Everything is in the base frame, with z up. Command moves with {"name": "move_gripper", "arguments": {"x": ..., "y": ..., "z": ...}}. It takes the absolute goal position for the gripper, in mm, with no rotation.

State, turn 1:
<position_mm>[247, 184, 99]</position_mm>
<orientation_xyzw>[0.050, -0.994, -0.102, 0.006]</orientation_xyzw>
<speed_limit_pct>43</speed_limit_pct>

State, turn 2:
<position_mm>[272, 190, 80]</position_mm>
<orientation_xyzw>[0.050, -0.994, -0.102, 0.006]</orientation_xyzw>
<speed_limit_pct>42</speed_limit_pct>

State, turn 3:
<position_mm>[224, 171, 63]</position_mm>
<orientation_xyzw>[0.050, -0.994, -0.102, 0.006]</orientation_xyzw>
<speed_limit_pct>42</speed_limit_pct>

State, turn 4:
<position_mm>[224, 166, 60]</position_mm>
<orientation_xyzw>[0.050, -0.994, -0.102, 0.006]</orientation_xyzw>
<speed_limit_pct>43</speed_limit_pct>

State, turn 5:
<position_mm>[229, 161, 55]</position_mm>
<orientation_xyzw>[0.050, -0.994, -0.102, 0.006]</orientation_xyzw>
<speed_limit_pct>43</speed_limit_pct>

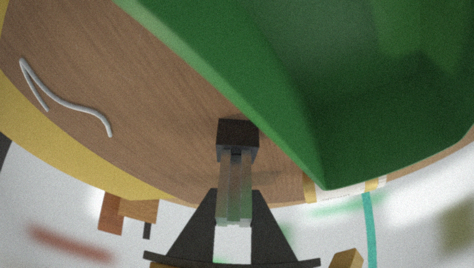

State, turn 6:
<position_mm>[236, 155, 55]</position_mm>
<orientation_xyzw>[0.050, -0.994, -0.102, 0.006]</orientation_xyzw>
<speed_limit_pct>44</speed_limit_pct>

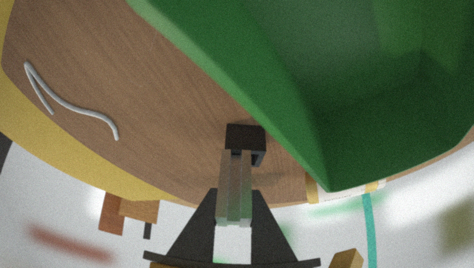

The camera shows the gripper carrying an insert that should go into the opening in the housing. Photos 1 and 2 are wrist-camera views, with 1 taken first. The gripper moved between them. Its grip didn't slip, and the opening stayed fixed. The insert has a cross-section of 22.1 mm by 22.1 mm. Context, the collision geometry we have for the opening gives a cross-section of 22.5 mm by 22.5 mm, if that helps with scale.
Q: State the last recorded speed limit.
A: 44%
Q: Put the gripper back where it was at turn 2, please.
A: {"name": "move_gripper", "arguments": {"x": 272, "y": 190, "z": 80}}
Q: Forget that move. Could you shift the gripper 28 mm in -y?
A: {"name": "move_gripper", "arguments": {"x": 236, "y": 127, "z": 55}}
